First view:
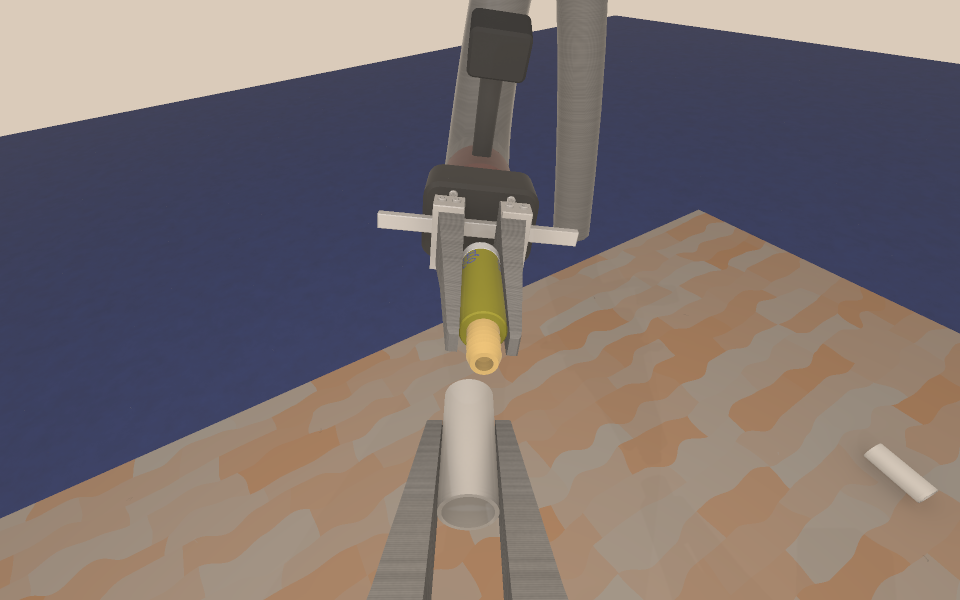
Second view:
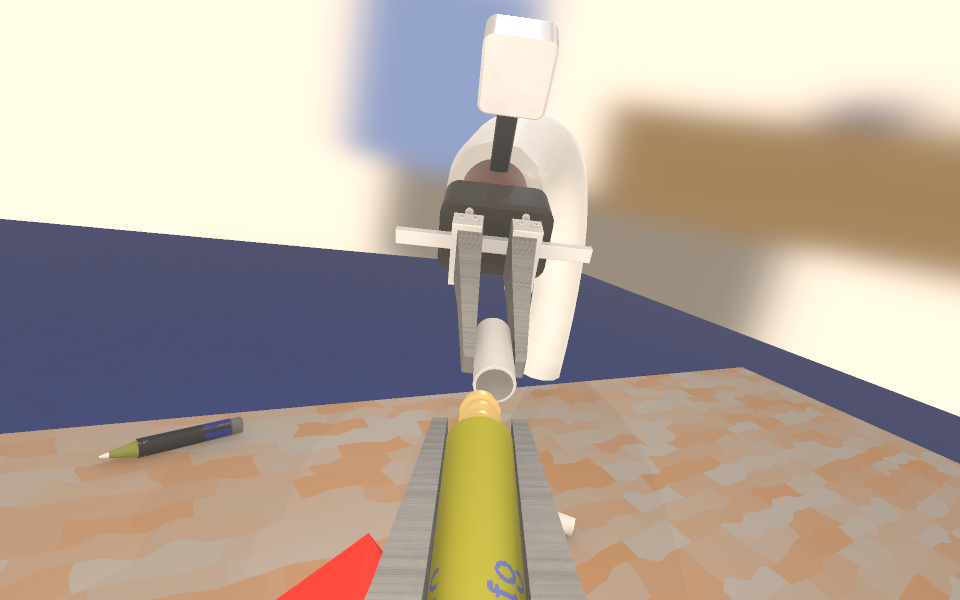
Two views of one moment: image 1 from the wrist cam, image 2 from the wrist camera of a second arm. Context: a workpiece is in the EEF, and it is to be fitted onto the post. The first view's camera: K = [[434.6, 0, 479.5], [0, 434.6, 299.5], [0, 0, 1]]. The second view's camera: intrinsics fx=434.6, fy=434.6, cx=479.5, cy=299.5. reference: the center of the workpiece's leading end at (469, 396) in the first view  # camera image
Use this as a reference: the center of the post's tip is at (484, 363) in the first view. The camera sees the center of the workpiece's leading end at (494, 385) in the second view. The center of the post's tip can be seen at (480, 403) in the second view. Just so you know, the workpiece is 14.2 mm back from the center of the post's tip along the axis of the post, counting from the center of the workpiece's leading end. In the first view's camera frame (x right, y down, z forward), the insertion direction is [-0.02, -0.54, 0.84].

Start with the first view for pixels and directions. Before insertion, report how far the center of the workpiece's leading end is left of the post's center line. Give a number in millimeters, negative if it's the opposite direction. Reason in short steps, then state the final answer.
Leading end at (469, 396), post at (484, 363)
Gap along the axis ≈ 14.2 mm
Pushed straight on, it lands at (469, 367)
Its miss has a component of 15.1 px left
Scale that way ≈ 2.75 px/mm
Offset = 15.1 / 2.75 = 5.5 mm
Answer: 5.5

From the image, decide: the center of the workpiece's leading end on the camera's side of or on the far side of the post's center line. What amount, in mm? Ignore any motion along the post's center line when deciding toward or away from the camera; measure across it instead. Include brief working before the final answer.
The first view: leading end at (469, 396), post at (484, 363)
The second view: leading end at (494, 385), post at (480, 403)
Let g be the gap along the axis, d the offset away from the first view's camera, and s the offset to the right in the first view
s ≈ -5.5 mm
In the first view it looks 10.6 mm out along the axis: 0.66 g + 0.75 d + 0.02 s = 10.6
In the second view it looks 6.5 mm out along the axis: 0.59 g - 0.8 d + 0.09 s = 6.5
Solving: g = 14.2 mm, d = 1.8 mm
Answer: 1.8 mm to the far side

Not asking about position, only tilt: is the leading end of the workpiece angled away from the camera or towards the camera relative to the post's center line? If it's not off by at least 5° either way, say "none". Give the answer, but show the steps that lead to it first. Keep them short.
Leading end at (469, 396)
30 mm back along its center line: (468, 474)
If it were straight, that would be at (468, 474)
The difference has a component of 0.0 px away from the camera
At about 2.24 px/mm, that's 0.0 / 2.24 = 0.0 mm
Its back end leans asin(0.0 / 30) = 0° that way
Answer: none
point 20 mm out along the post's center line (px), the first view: (485, 405)
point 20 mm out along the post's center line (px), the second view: (480, 371)
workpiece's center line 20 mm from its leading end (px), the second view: (493, 357)
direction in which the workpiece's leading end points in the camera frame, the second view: [-0.01, 0.39, -0.92]
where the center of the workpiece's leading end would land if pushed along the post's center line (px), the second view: (495, 409)

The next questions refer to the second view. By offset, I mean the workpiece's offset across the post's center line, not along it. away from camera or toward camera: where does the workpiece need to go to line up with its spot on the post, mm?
toward camera, 2.5 mm

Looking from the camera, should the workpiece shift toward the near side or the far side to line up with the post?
Near side
